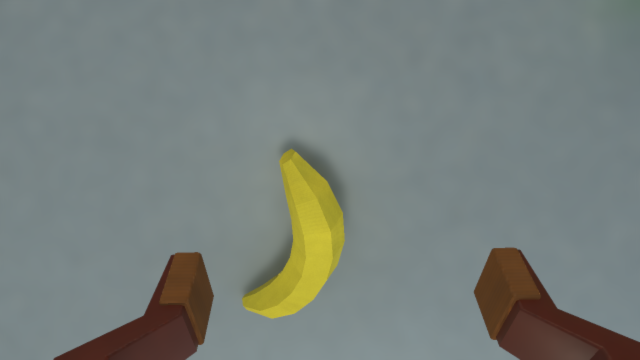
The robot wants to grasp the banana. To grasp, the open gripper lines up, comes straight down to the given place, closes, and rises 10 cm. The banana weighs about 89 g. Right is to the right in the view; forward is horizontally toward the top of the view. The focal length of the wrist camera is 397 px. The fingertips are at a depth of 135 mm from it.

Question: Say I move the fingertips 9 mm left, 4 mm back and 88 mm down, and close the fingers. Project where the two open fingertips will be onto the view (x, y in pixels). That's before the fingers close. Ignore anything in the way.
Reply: (225, 138) and (405, 136)

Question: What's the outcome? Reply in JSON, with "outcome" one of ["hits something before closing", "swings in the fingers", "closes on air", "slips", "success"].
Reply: {"outcome": "closes on air"}
